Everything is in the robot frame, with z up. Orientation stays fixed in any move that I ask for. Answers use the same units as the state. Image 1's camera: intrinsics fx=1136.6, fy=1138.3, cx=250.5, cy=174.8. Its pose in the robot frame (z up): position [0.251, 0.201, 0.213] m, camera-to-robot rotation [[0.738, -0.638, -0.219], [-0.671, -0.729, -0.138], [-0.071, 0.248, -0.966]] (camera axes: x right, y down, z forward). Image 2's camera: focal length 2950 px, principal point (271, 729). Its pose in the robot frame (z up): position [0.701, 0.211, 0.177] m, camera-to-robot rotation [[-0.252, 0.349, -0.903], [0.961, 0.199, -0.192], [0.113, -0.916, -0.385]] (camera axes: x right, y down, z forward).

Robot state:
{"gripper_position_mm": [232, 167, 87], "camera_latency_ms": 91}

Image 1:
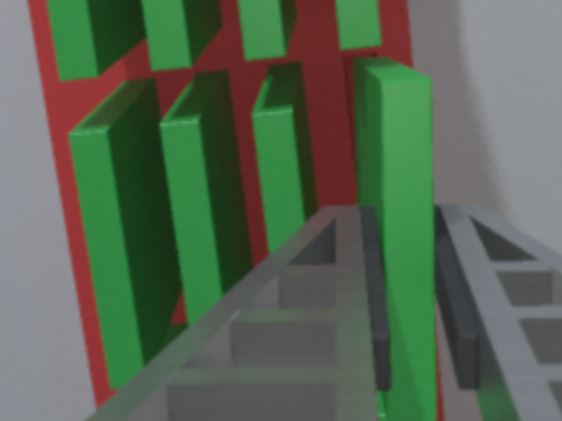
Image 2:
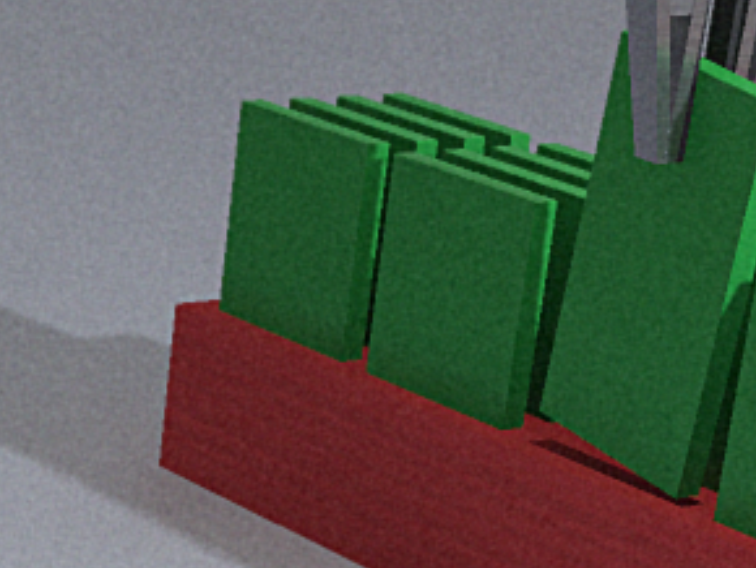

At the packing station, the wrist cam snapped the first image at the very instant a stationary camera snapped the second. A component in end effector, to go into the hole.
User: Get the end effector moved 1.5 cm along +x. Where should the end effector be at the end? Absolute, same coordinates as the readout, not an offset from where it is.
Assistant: [247, 167, 87]
